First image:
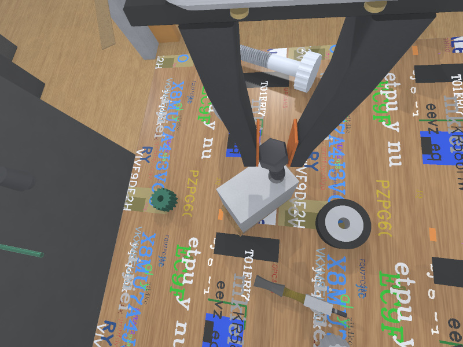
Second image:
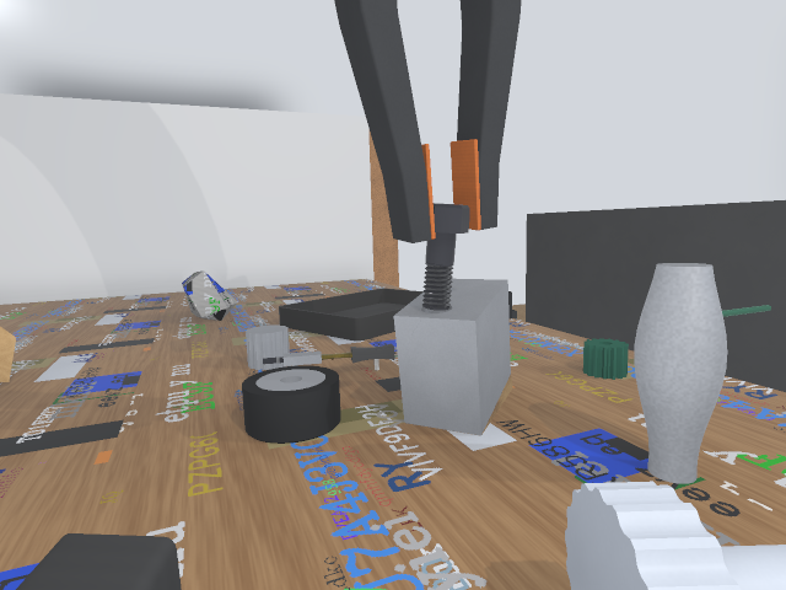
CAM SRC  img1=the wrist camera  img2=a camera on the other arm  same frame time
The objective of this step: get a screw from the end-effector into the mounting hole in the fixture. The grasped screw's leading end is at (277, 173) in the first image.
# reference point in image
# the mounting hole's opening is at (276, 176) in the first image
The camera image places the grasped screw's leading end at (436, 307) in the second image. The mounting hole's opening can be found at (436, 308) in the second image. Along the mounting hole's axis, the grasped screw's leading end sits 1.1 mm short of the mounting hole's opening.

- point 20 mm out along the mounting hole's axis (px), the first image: (278, 166)
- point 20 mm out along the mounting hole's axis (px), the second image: (433, 261)
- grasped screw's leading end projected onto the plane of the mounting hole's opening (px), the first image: (277, 174)
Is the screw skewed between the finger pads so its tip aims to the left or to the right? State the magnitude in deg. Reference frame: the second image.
left, 10°
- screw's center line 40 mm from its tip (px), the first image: (272, 152)
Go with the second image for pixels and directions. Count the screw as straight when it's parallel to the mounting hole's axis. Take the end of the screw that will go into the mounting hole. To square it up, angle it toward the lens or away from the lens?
Away from the lens
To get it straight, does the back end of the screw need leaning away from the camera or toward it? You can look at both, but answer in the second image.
Toward the camera
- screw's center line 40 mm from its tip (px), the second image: (443, 209)
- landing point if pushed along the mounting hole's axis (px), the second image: (436, 309)
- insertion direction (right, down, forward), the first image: [0.08, 0.37, 0.93]
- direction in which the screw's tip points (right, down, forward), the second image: [-0.06, 0.98, 0.20]
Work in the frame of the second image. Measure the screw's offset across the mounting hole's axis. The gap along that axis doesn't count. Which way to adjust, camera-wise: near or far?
Far.
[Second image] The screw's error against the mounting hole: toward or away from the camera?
Toward
